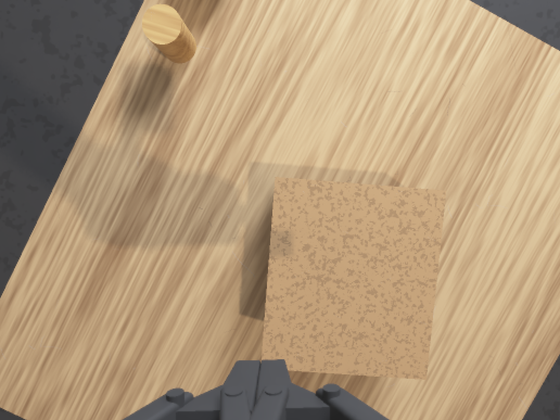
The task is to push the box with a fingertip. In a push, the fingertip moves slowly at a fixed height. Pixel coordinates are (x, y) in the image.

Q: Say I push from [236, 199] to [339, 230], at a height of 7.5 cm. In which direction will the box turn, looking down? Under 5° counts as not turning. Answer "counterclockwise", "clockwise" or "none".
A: clockwise
